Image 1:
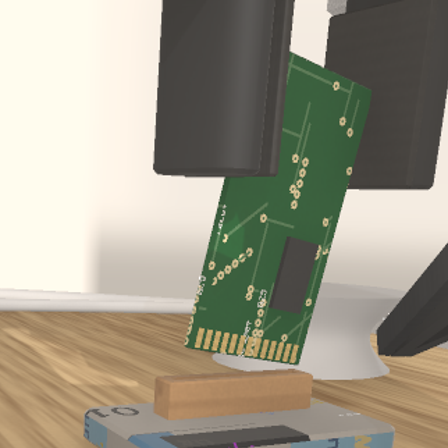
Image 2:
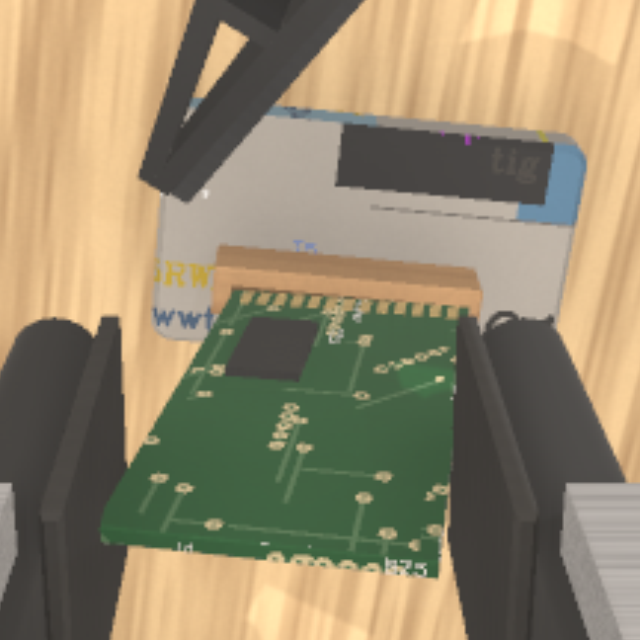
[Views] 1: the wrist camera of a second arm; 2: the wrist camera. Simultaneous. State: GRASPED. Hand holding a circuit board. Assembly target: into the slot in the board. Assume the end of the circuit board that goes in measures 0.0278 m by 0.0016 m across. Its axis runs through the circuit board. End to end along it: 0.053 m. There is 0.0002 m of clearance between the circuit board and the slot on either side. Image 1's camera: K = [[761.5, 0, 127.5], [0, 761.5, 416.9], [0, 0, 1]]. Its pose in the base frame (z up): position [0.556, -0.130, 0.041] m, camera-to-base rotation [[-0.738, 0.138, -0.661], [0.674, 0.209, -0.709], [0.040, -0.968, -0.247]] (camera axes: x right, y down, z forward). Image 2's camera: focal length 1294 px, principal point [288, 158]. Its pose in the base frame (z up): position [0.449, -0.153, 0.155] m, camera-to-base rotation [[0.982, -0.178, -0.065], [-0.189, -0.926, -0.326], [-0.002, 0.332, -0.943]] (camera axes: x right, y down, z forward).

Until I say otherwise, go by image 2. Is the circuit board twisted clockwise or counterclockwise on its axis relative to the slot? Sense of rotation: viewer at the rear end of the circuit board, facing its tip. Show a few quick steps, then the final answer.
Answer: Across its tip, its midline runs from [234, 295] to [468, 312]
Matched to the slot, that would run from [234, 284] to [467, 323]
So it's rolled about 6° counterclockwise
So: counterclockwise
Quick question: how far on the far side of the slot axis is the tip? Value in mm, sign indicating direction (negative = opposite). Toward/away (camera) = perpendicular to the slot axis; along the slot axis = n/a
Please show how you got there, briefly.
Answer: Image 2: tip at [349, 304], slot at [346, 303]
Image 1: tip at [243, 356], slot at [236, 375]
Let g be the gap along the axis, d the offset away from image 2's camera, and s the offset to the right in image 2
s ≈ 0.4 mm
In image 2 it looks 0.1 mm out along the axis: 0.44 g + 0.9 d = 0.1
In image 1 it looks 3.6 mm out along the axis: 0.98 g + 0.13 d - 0.13 s = 3.6
Solving: g = 4.0 mm, d = -1.8 mm
So: -1.8
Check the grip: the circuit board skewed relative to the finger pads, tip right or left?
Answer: right
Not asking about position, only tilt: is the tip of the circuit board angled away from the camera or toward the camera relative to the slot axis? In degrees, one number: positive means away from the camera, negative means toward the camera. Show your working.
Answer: Tip at [349, 304]
50 mm back along its center line: [268, 535]
If it were straight, that would be at [376, 574]
The difference has a component of 41.7 px toward the camera
At about 10.41 px/mm, that's 41.7 / 10.41 = 4.0 mm
Its rear end leans asin(4.0 / 50) = 5° that way, so its tip points away from the camera
So: 5
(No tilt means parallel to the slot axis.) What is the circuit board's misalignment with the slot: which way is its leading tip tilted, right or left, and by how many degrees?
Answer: Right, 10 degrees
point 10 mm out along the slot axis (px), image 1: [240, 323]
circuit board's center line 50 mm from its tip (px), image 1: [315, 81]
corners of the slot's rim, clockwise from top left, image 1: [170, 377], [292, 370], [298, 372], [175, 379]
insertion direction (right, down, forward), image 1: [-0.04, 0.97, 0.25]
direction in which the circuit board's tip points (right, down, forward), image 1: [-0.22, 0.95, 0.21]
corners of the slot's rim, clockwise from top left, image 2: [231, 285], [463, 306], [461, 322], [229, 300]
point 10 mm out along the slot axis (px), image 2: [350, 342]
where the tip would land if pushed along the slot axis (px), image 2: [348, 289]
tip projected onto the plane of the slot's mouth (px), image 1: [242, 376]
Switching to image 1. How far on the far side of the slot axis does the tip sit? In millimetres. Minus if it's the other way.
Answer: -1.5
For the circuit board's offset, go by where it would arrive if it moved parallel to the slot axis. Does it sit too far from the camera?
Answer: No.
